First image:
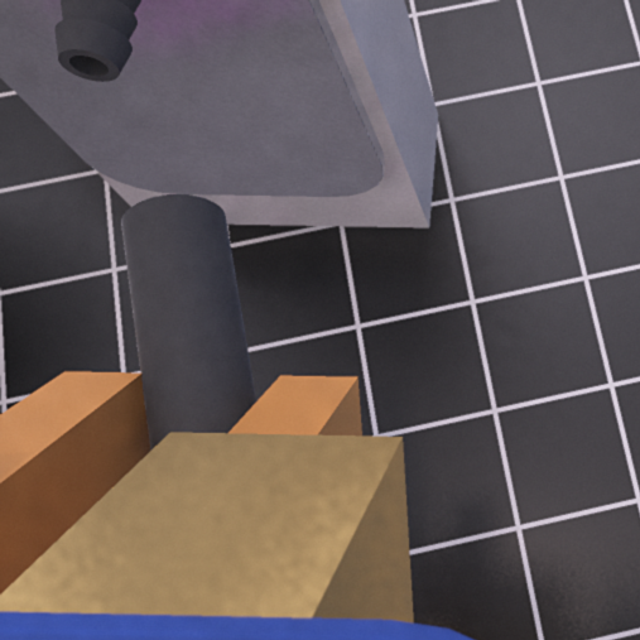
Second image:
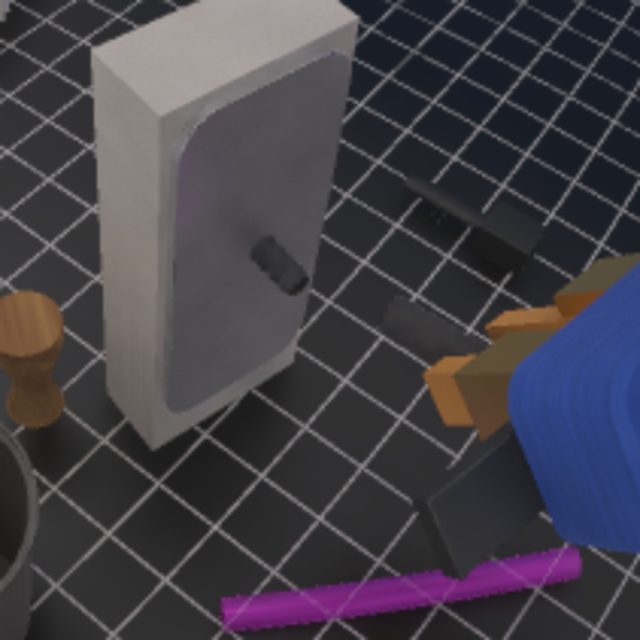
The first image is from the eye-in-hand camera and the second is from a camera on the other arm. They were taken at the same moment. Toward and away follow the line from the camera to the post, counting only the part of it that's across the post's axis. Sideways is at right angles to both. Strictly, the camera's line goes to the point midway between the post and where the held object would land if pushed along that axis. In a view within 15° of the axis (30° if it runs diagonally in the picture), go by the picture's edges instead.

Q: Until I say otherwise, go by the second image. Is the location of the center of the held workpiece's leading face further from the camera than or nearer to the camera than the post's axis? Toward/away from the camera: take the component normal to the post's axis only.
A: further
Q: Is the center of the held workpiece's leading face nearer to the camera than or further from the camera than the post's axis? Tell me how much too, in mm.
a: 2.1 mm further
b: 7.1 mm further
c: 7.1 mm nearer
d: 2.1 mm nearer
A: b
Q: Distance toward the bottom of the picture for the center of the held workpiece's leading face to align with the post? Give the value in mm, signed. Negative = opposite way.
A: 11.6
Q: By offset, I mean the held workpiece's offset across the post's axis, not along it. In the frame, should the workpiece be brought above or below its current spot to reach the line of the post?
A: Below
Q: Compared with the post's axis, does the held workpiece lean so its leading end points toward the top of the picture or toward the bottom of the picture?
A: down
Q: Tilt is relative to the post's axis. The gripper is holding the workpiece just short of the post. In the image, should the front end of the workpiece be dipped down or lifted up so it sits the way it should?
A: up
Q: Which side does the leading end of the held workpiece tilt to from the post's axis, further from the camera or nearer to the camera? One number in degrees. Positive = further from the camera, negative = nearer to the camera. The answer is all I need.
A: -8
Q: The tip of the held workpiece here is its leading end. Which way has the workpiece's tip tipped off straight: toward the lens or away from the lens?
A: Toward the lens, by 8°.
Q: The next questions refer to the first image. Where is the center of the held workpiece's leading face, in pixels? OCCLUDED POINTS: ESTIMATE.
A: x=174, y=218
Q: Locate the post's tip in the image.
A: x=89, y=65
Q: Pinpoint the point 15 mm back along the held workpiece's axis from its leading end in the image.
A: x=191, y=334
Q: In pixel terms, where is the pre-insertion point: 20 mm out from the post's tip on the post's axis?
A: x=59, y=213
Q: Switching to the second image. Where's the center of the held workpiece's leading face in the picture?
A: x=388, y=313
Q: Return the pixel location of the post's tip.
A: x=299, y=286
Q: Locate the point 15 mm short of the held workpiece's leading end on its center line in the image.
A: x=437, y=342
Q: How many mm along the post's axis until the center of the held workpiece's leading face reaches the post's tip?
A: 20.4 mm
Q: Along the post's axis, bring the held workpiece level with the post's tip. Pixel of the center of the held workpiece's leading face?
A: x=337, y=262
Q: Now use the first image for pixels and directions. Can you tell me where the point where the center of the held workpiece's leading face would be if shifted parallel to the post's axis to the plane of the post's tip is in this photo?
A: x=198, y=67
